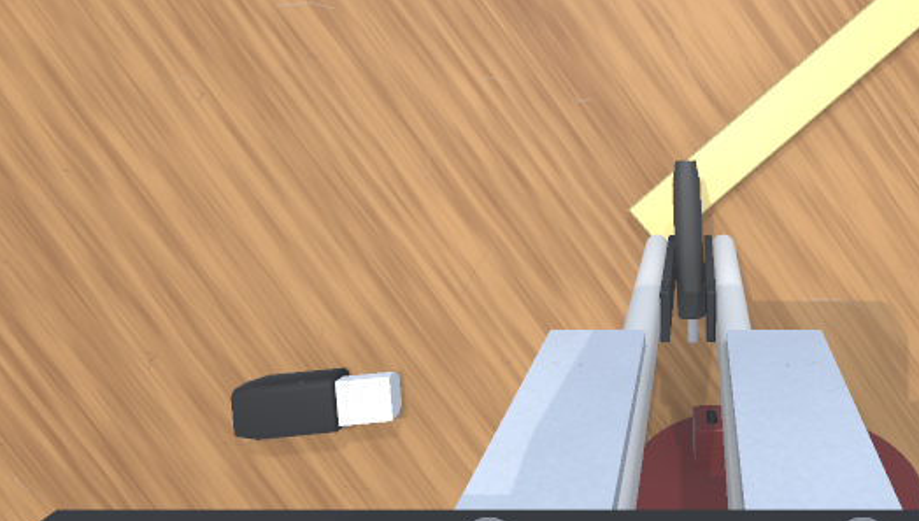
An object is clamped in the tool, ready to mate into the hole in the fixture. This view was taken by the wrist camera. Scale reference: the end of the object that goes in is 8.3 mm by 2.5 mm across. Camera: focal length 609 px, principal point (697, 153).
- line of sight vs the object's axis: 73°

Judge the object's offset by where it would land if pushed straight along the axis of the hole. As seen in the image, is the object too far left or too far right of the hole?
Too far left

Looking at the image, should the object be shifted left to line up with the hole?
No
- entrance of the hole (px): (711, 416)

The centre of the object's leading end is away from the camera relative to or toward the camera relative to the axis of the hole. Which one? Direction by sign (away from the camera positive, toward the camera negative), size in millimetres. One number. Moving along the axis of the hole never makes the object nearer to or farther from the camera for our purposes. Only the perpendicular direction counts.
-3

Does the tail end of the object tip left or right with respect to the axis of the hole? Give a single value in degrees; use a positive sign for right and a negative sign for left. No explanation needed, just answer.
-2

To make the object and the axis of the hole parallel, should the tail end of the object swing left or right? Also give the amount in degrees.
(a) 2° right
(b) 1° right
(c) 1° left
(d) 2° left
a

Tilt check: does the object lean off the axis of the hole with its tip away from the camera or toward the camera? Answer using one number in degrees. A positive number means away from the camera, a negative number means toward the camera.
-1

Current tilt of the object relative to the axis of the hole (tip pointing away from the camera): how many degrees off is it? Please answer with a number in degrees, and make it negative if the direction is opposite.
-1

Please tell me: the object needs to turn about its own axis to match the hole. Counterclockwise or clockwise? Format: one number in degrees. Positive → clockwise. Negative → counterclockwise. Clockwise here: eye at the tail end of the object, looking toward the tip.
-3
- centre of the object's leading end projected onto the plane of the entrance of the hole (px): (693, 422)
